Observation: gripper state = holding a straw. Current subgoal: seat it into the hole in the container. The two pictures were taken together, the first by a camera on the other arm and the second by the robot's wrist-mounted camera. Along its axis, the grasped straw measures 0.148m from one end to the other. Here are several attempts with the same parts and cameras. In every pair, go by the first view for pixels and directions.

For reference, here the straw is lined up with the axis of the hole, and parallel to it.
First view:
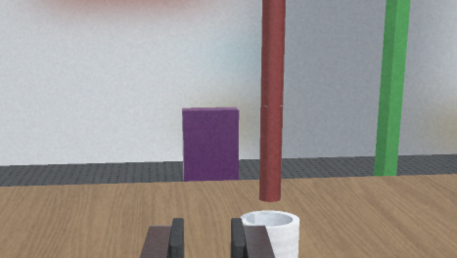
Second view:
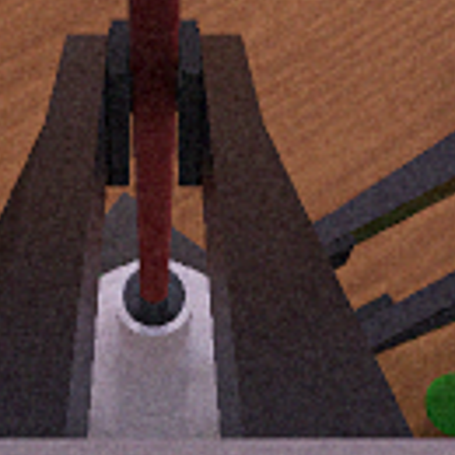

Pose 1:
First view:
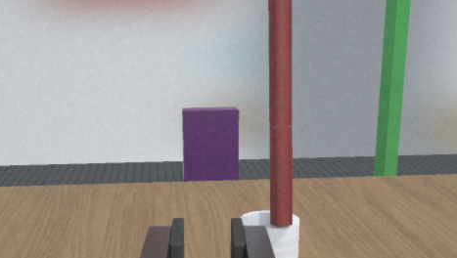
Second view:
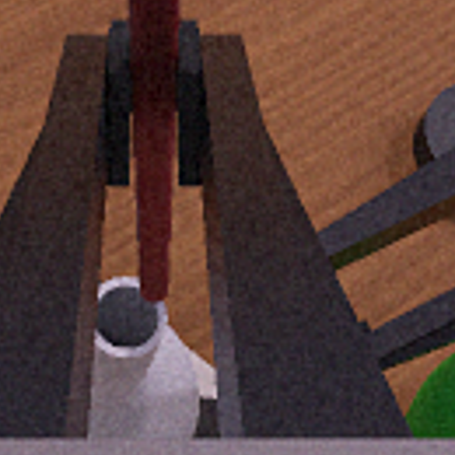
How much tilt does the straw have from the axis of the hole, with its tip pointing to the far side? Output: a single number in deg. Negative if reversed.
-8
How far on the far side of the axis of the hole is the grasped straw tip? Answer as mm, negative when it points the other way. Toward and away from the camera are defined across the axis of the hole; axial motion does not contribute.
-6.1
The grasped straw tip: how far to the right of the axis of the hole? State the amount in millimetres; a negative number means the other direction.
2.8
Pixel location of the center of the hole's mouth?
[269, 219]
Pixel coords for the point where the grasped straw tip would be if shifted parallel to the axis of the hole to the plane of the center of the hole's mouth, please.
[281, 227]
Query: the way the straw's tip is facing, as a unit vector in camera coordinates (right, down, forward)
[0.03, 0.98, 0.17]

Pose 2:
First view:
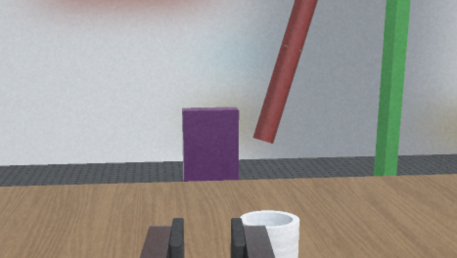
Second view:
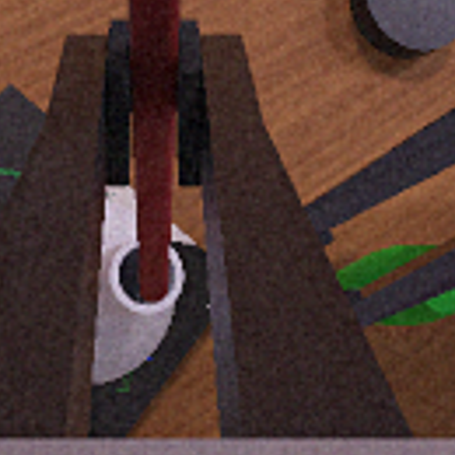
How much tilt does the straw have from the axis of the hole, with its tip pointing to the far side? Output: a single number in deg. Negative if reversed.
-10
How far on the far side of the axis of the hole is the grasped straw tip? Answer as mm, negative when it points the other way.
4.5
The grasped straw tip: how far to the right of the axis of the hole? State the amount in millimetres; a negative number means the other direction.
-1.9
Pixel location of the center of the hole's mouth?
[269, 219]
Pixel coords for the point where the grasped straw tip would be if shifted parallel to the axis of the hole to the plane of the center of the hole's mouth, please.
[261, 213]
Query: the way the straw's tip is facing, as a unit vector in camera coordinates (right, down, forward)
[-0.28, 0.94, 0.16]

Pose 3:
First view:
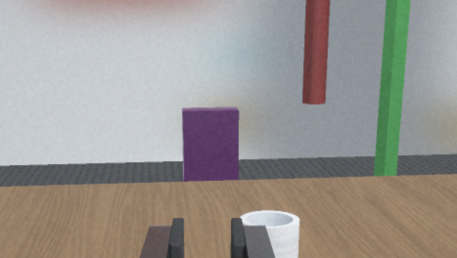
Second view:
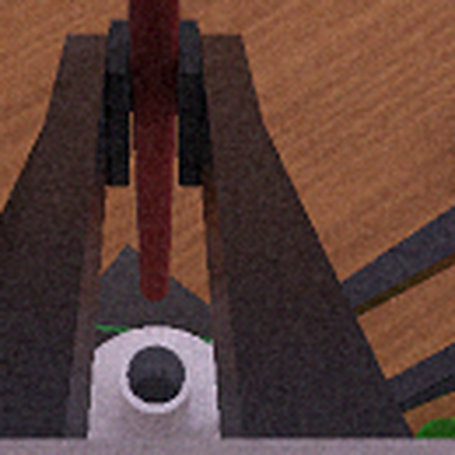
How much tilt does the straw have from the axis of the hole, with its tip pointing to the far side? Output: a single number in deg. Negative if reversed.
0
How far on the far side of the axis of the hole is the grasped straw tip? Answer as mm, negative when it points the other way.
-3.2
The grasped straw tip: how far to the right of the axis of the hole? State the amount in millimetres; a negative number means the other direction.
9.1
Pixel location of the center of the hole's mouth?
[269, 219]
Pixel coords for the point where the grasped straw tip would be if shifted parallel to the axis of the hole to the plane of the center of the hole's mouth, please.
[308, 224]
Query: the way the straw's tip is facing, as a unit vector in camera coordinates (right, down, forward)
[0.01, 0.95, 0.32]

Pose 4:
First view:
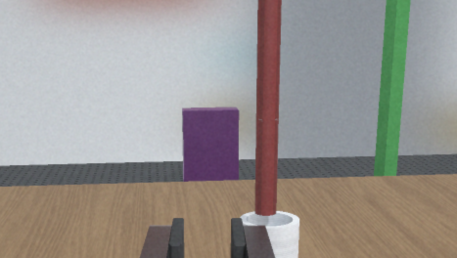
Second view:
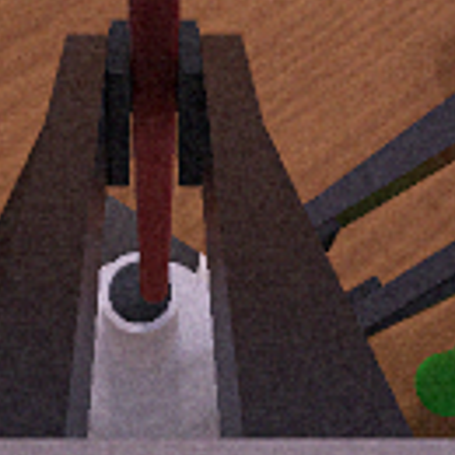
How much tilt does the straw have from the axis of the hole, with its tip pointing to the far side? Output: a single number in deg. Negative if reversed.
0
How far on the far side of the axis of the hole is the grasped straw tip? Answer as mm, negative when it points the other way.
-2.2
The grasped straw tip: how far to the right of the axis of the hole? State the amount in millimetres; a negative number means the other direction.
-0.9
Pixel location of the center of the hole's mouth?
[269, 219]
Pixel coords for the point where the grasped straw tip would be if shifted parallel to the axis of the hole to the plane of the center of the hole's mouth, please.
[265, 221]
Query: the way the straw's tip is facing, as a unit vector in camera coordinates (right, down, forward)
[0.01, 0.95, 0.32]

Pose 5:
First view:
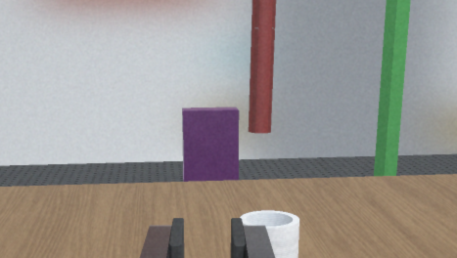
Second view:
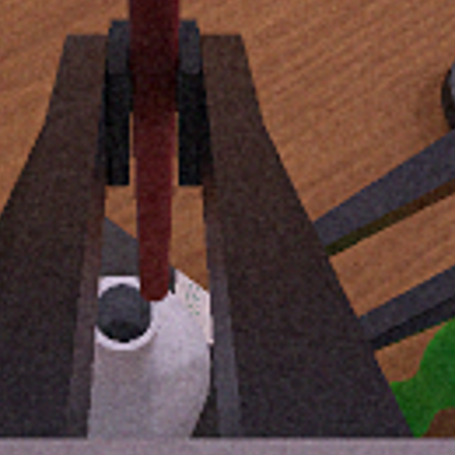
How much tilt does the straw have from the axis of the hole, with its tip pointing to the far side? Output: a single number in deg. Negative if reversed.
-2
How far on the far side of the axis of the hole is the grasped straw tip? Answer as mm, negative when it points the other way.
-4.2
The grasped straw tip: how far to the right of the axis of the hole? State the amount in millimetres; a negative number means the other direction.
-2.6
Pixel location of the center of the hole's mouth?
[269, 219]
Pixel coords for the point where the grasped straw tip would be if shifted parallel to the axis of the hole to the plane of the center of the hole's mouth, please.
[258, 224]
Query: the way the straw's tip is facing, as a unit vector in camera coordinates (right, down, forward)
[-0.01, 0.96, 0.28]
